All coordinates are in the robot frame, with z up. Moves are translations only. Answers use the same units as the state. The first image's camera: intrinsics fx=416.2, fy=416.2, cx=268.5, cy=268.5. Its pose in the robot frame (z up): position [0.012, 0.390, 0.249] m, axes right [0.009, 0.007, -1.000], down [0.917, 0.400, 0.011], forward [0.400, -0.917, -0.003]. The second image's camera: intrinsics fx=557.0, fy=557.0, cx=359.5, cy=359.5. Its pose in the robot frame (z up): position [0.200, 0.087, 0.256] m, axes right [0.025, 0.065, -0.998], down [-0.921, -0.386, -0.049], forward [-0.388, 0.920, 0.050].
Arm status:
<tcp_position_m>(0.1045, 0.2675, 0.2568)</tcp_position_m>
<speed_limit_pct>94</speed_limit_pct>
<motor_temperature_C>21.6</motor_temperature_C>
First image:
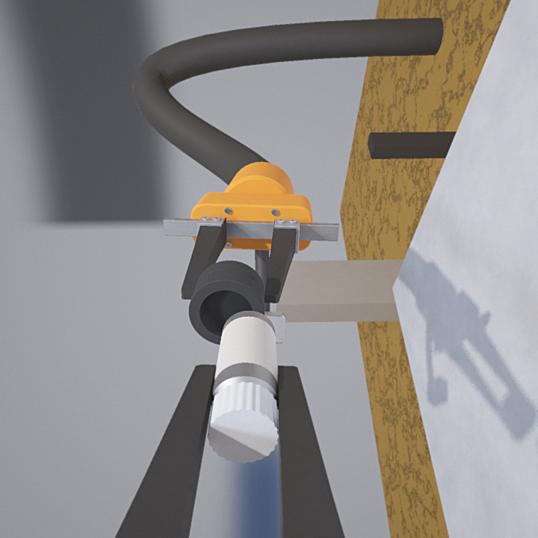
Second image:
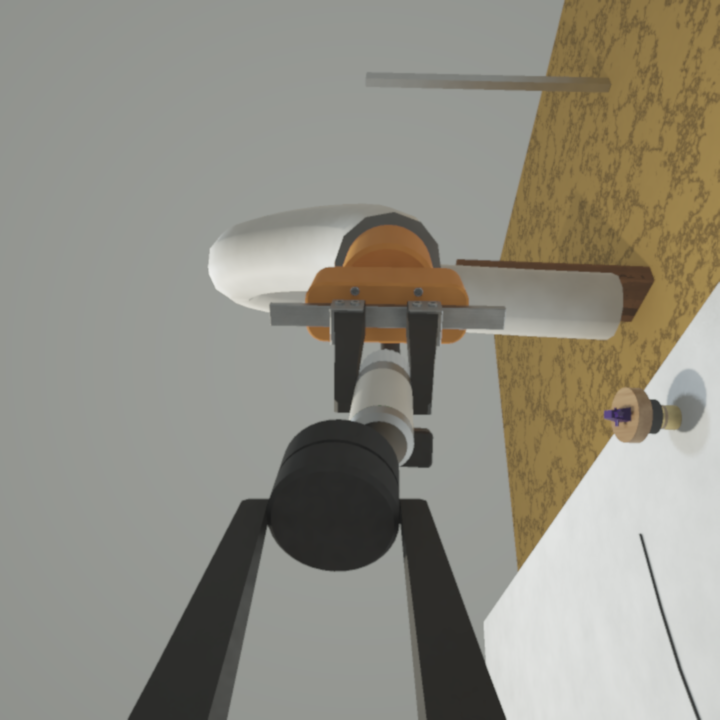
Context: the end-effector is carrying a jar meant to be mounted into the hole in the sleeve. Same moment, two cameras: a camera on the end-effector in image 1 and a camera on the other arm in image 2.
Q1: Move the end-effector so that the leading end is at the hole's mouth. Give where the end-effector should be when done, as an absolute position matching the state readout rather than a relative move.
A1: (0.1046, 0.2528, 0.2677)

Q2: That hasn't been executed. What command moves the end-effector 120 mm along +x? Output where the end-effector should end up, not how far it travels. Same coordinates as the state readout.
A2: (0.2245, 0.2675, 0.2568)
